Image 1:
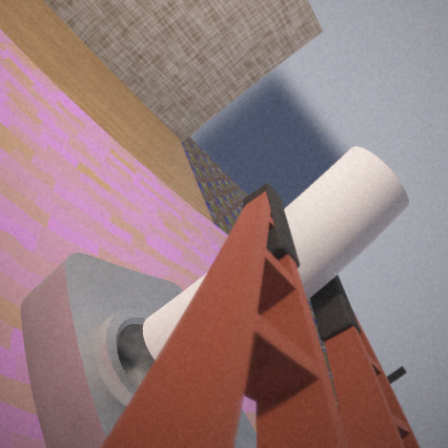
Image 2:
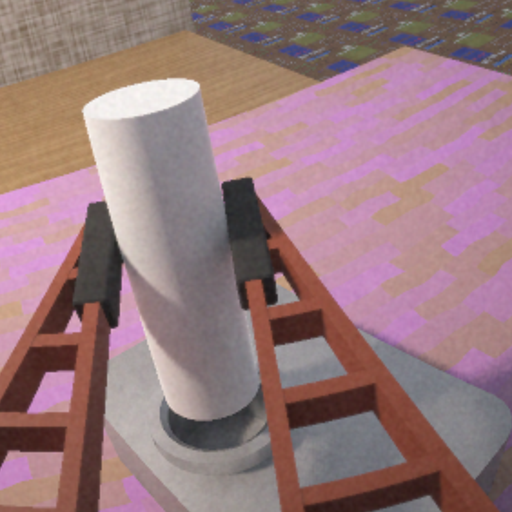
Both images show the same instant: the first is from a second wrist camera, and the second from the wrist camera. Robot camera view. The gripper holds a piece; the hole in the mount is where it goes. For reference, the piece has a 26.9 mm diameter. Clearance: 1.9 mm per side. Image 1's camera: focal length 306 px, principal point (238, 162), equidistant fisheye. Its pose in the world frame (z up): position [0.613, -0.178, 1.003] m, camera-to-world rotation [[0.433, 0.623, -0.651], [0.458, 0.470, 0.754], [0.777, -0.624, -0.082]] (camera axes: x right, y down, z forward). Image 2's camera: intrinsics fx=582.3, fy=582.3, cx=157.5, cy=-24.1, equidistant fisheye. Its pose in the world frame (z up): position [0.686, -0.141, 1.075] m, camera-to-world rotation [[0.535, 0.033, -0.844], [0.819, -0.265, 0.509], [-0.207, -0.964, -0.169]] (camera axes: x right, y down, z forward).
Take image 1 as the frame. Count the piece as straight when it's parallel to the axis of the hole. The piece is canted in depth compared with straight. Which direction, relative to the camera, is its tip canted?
Toward the camera

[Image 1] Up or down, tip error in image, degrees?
Down 4°

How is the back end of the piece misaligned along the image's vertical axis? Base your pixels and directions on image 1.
Tilted up

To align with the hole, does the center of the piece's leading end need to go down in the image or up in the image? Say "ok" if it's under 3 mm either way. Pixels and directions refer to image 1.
ok
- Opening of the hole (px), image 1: (154, 357)
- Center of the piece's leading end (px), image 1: (171, 347)
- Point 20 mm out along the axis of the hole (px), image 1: (194, 335)
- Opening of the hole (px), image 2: (217, 405)
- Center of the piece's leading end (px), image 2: (211, 387)
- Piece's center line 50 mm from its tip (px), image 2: (177, 249)
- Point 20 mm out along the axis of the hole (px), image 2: (206, 365)
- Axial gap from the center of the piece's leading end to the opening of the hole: 9 mm
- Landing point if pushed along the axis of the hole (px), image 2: (216, 405)
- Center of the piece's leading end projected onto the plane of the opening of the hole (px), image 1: (153, 357)
